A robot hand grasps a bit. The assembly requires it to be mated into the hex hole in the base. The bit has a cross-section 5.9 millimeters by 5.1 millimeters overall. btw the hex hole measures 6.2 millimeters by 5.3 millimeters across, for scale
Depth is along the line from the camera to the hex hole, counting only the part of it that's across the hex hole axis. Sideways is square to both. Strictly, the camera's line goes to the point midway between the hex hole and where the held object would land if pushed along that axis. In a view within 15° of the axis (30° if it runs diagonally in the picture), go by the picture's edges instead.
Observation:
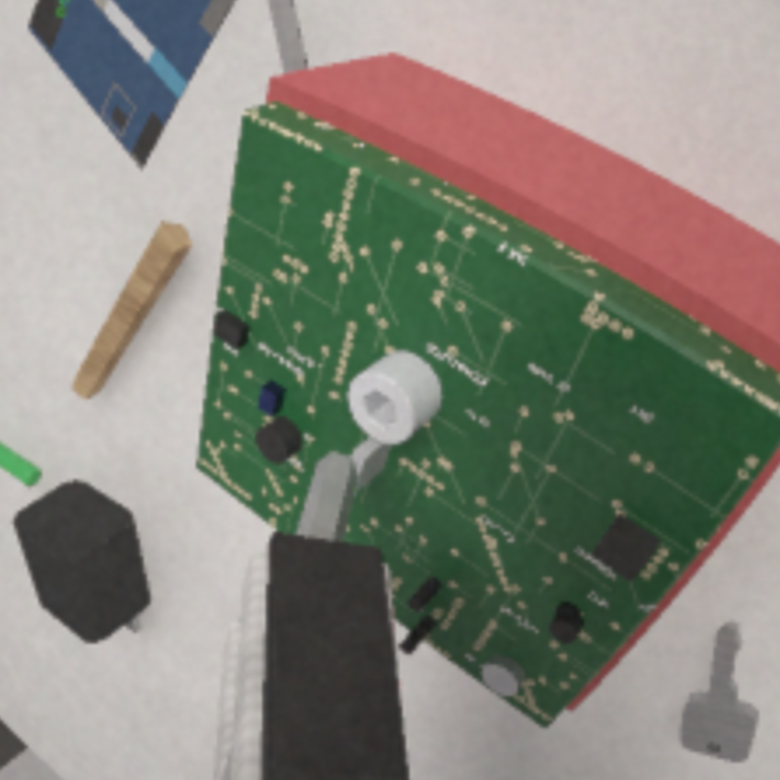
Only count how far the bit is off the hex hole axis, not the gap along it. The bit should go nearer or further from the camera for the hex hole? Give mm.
Nearer, 2 mm.
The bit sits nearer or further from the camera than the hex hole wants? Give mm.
Further, 2 mm.
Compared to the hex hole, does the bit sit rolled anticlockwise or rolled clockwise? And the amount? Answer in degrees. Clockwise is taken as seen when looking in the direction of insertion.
Hard to tell from this view: somewhere between 22° clockwise and 7° anticlockwise. A closer look or another angle would help.
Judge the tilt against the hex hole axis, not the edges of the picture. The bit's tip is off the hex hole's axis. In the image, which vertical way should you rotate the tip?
Down
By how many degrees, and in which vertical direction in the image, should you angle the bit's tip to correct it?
21° down
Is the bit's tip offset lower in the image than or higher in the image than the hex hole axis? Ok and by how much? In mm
Lower, 3 mm
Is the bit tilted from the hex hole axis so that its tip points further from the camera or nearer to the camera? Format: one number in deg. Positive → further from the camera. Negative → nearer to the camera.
+18
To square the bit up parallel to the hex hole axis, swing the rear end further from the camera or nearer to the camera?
Further
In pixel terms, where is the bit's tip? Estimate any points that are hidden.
(338, 467)
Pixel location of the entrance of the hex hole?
(379, 409)
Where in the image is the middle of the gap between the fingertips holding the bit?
(300, 610)
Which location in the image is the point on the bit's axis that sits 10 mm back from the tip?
(326, 513)
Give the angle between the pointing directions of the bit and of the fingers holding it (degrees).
12°
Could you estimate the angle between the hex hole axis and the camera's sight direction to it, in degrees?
46°
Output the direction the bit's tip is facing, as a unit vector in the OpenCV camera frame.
[0.19, -0.54, 0.82]
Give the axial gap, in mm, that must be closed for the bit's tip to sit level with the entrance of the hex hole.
12 mm
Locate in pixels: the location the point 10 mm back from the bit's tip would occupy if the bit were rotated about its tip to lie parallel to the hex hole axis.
(292, 504)
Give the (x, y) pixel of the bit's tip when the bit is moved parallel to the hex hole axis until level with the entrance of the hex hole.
(384, 429)
